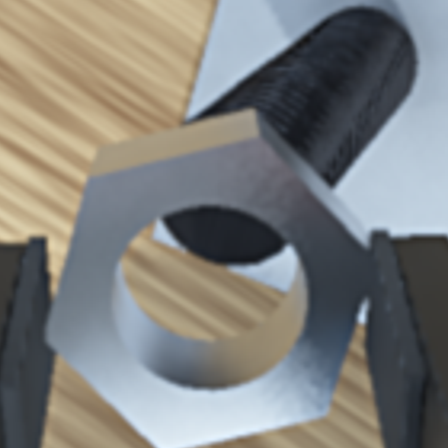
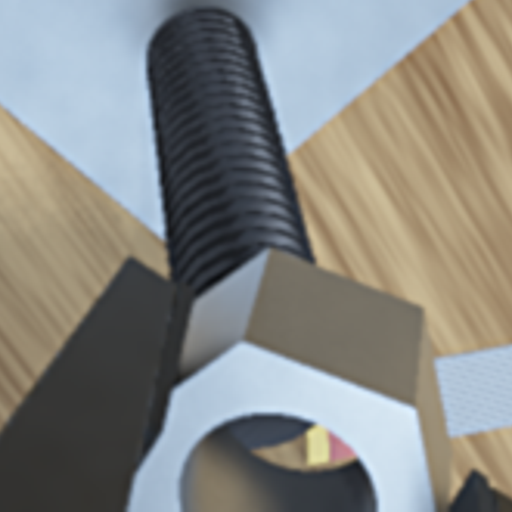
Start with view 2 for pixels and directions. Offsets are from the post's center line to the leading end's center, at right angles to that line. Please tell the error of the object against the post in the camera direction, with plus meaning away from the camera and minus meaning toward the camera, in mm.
-4.3 mm

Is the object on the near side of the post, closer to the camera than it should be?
Yes

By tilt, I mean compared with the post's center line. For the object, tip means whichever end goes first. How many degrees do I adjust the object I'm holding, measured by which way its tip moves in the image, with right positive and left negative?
-16.8°

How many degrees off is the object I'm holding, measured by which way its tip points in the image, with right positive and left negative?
16.8°

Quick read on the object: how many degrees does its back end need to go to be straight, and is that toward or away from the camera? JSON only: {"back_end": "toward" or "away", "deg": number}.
{"back_end": "away", "deg": 9.3}

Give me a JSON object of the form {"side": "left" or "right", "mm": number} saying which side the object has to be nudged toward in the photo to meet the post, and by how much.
{"side": "left", "mm": 4.1}
